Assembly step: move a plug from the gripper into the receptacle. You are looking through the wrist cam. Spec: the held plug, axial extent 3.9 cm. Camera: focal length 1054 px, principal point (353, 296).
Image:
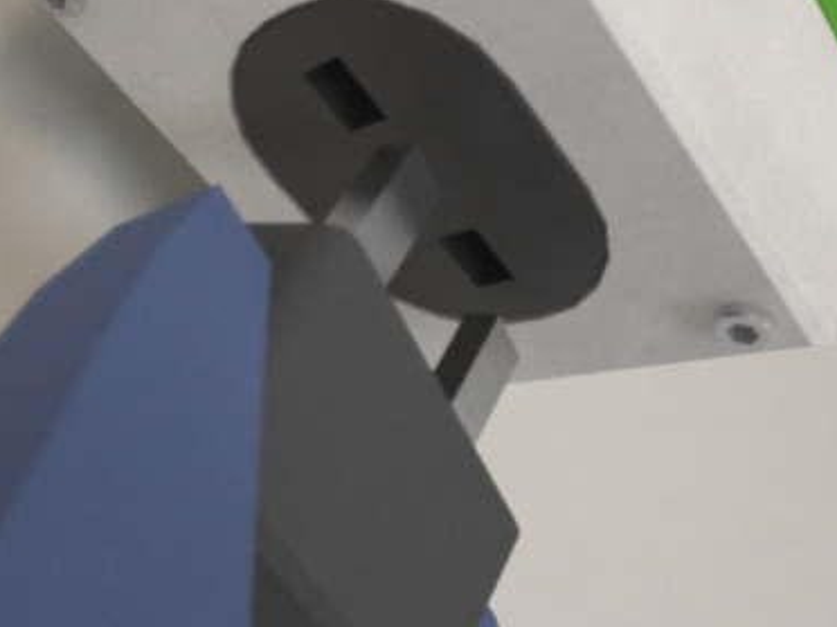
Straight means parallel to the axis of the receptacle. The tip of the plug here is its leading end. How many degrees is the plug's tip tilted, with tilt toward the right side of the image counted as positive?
3°
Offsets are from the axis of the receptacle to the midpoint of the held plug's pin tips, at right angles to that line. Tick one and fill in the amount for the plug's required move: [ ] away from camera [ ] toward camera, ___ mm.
Toward camera, 2.1 mm
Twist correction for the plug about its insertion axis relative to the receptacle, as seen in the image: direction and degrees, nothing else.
counterclockwise 14°
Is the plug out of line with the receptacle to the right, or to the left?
right
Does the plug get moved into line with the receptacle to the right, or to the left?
left
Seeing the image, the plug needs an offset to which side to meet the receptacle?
The left
